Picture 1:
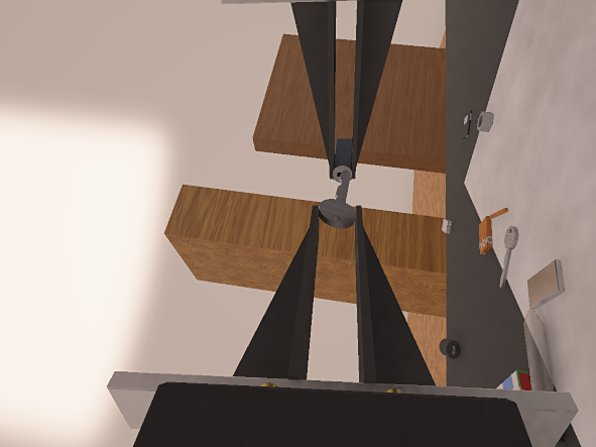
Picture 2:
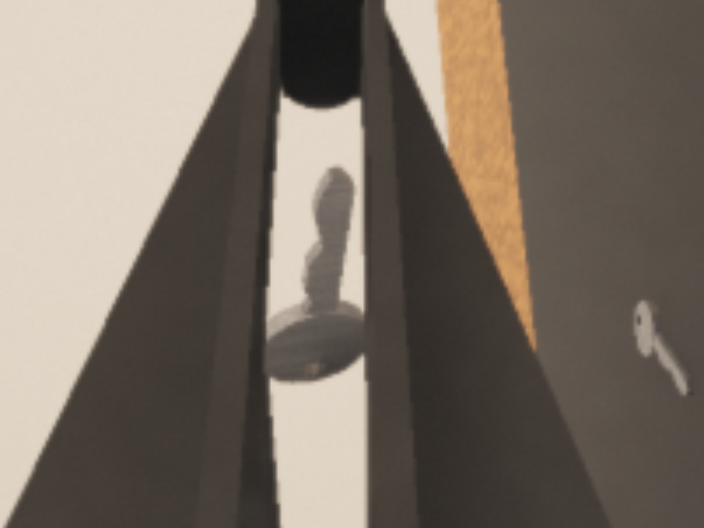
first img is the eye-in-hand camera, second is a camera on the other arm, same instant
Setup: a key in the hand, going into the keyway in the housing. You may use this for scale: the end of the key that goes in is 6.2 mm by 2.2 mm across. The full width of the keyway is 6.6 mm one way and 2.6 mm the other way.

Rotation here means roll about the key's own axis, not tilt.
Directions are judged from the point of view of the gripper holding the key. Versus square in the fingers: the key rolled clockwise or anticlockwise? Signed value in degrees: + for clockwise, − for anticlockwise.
+16
